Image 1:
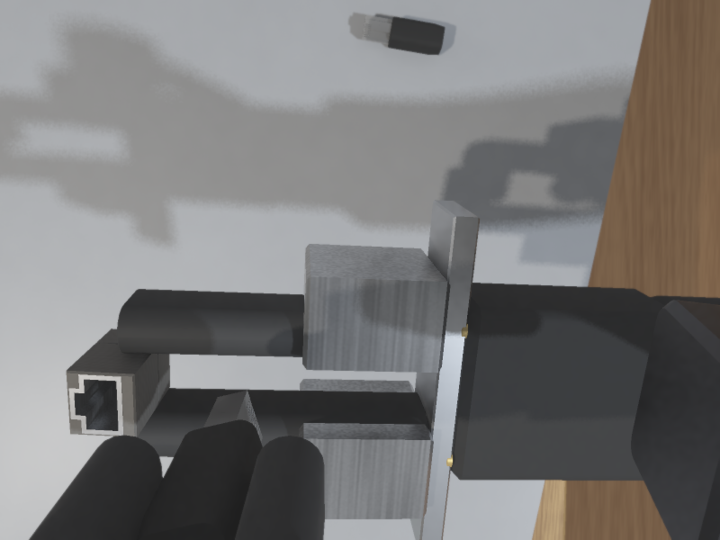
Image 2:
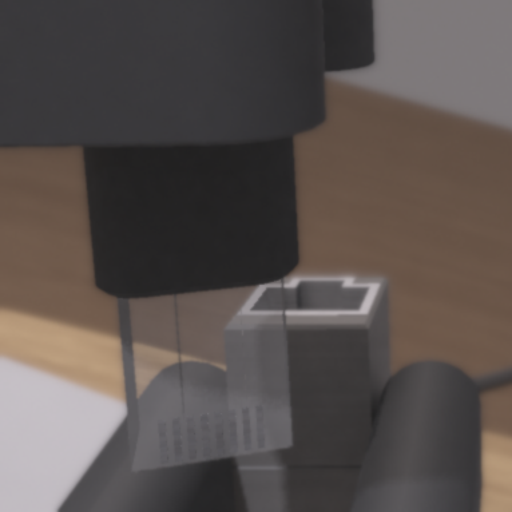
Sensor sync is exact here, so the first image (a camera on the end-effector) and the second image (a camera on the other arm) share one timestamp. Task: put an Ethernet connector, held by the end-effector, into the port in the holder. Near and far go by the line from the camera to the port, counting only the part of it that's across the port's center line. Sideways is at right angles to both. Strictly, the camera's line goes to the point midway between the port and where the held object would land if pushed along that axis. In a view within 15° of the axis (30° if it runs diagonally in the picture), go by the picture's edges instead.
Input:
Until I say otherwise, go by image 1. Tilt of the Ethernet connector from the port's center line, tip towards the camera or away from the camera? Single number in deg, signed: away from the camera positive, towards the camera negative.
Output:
0.0
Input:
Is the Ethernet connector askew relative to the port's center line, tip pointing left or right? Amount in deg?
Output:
0.0°
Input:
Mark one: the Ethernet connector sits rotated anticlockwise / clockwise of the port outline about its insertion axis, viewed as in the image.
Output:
anticlockwise
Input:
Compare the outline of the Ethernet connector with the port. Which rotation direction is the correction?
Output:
Clockwise
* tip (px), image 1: (240, 416)
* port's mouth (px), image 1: (101, 405)
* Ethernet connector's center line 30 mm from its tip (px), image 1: (208, 504)
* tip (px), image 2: (215, 439)
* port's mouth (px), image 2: (311, 298)
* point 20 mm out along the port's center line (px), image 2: (303, 124)
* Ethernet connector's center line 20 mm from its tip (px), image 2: (198, 197)
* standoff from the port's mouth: 0.4 mm
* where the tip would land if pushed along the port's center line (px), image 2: (215, 443)
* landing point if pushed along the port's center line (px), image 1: (240, 416)
